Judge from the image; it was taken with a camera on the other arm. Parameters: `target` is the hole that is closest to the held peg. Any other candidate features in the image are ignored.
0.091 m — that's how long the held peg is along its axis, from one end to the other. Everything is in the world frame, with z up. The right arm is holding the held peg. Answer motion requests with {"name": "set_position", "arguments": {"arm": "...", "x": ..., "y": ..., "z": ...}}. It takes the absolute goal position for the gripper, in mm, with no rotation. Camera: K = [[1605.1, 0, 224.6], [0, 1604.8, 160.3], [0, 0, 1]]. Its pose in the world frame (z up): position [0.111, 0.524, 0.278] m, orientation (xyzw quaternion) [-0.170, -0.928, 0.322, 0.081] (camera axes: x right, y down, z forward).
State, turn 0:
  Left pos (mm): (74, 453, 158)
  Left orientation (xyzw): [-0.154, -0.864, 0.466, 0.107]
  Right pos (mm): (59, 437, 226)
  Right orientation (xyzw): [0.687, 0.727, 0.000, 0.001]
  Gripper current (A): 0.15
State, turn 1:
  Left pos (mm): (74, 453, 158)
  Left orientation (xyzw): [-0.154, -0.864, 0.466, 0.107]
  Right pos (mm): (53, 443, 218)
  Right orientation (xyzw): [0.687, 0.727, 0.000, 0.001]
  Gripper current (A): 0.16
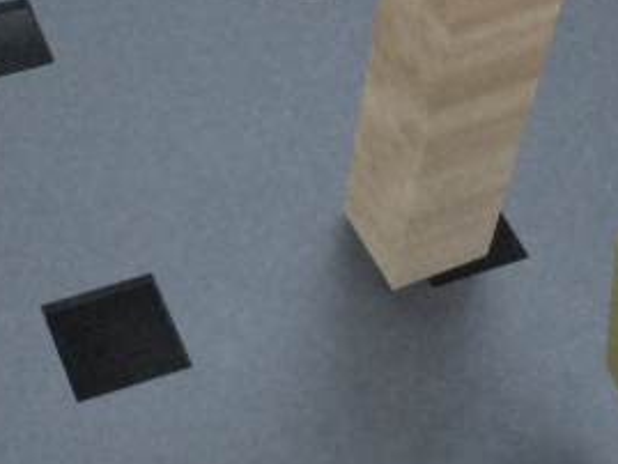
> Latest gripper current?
0.16 A

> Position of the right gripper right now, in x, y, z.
(53, 443, 218)

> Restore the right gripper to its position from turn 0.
{"name": "set_position", "arguments": {"arm": "right", "x": 59, "y": 437, "z": 226}}

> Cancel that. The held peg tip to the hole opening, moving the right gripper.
{"name": "set_position", "arguments": {"arm": "right", "x": 49, "y": 444, "z": 218}}

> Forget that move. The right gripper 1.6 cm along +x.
{"name": "set_position", "arguments": {"arm": "right", "x": 69, "y": 443, "z": 218}}
